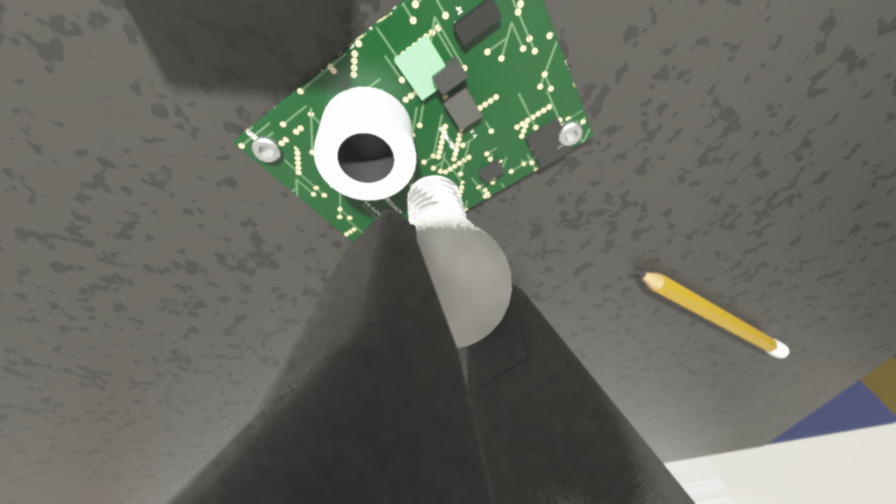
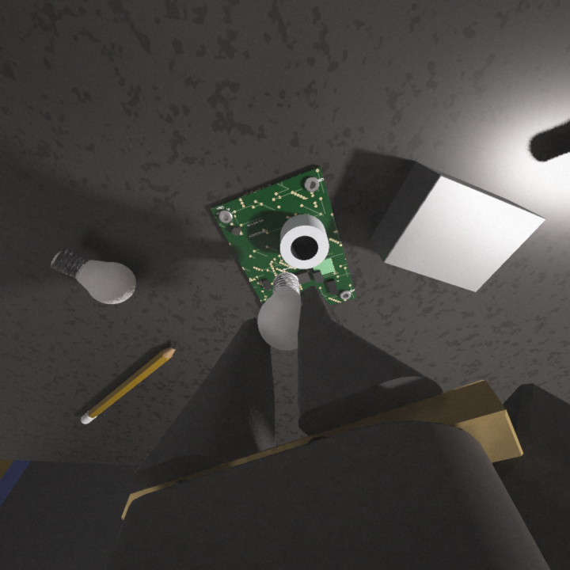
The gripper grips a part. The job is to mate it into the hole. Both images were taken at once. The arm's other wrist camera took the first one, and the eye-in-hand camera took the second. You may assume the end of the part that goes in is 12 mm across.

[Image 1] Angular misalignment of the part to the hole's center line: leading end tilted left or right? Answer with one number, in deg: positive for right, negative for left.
0
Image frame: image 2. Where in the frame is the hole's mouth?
(304, 248)
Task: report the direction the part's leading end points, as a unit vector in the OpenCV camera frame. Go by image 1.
[-0.12, -0.69, 0.72]
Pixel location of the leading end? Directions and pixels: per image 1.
(433, 197)
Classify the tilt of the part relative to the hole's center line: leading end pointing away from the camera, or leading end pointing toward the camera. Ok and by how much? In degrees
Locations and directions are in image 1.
0°
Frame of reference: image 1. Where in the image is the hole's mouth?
(366, 159)
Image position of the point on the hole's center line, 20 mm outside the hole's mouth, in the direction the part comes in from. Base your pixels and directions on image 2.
(307, 272)
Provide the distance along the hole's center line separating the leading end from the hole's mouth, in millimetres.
8.8
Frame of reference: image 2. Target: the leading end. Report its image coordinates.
(286, 282)
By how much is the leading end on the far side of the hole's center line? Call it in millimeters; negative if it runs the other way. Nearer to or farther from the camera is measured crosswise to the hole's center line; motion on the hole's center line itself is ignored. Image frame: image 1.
4.8
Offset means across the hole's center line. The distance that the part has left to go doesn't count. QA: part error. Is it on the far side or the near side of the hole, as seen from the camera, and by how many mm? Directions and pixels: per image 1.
Far side, 4.8 mm
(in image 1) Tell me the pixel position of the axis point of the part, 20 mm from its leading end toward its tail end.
(443, 260)
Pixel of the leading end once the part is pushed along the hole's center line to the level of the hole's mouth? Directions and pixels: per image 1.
(430, 176)
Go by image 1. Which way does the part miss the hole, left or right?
right
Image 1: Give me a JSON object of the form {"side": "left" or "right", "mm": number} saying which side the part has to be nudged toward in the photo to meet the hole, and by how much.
{"side": "left", "mm": 14.6}
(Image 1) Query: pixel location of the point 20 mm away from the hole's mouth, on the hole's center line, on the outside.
(362, 213)
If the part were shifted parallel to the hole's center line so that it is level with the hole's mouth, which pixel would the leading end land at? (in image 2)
(286, 271)
